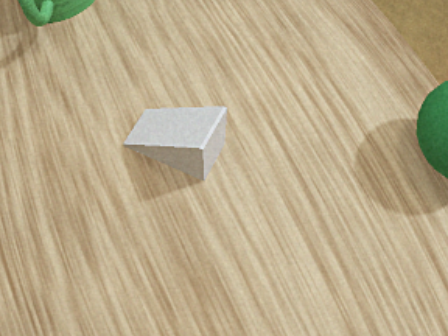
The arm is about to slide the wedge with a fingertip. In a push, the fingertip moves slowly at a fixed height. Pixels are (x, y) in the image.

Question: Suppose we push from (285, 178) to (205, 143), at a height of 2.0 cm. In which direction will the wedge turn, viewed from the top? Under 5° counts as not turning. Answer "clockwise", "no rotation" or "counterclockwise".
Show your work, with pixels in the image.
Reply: In the image, it goes mostly left.
The center of mass is at (184, 138). Projected to the push's height, it's at (183, 134).
The push's line passes through the center of mass.
Pushing left, through the center of mass, slides it with almost no turn.
Answer: no rotation
